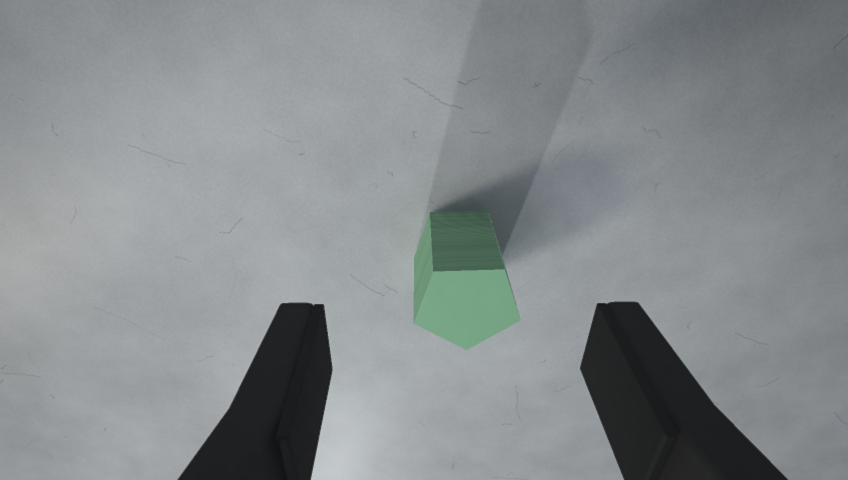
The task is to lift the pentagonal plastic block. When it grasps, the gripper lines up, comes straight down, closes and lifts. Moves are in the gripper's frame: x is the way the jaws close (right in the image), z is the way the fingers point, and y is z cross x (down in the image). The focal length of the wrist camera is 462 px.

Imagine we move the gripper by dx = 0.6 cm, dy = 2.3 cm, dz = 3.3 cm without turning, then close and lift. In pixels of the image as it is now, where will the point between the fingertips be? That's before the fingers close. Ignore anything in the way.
(465, 318)

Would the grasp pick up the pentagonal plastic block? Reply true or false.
false

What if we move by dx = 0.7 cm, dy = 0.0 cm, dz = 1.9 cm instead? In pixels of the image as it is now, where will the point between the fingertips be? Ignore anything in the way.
(477, 286)
